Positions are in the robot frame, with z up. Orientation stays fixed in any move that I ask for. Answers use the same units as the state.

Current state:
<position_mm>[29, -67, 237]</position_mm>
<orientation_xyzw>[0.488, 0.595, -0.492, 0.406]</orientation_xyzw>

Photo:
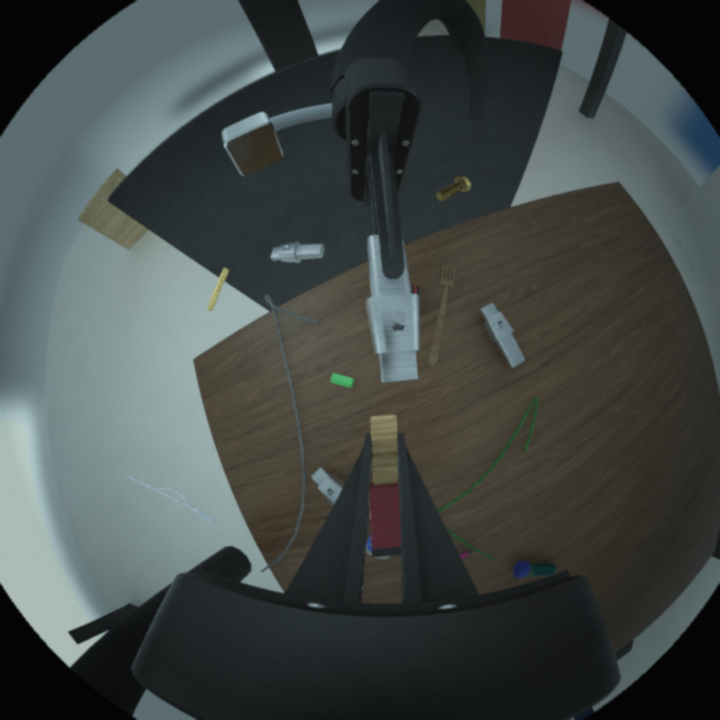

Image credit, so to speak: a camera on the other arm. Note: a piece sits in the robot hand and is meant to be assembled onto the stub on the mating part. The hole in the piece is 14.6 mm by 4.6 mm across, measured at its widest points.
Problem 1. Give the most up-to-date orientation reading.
[0.488, 0.595, -0.492, 0.406]
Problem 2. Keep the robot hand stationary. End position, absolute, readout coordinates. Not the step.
[29, -67, 237]
